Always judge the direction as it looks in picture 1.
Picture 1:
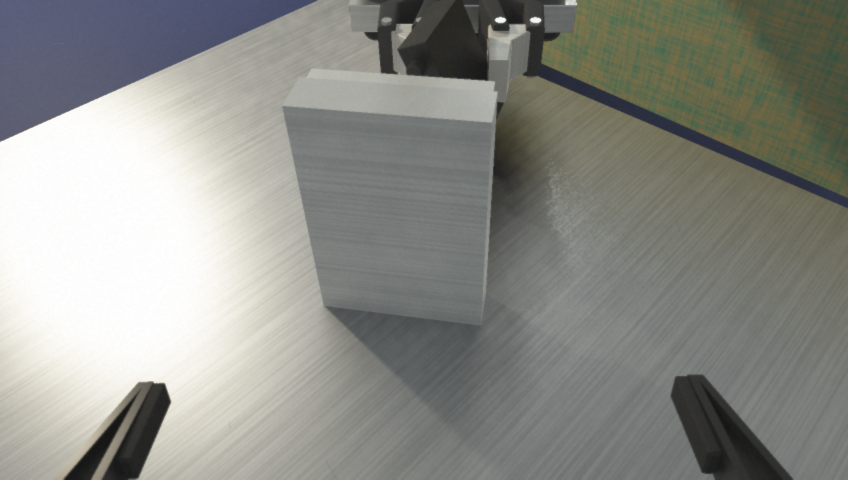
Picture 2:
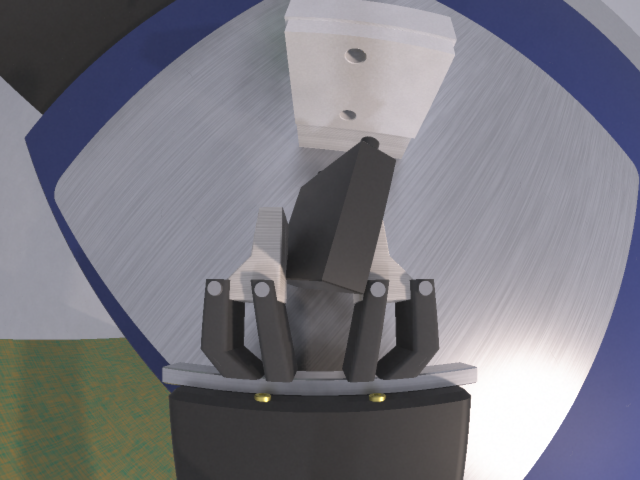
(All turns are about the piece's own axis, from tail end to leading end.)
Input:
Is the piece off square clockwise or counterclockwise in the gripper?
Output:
counterclockwise
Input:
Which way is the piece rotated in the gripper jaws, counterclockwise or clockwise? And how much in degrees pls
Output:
24° counterclockwise
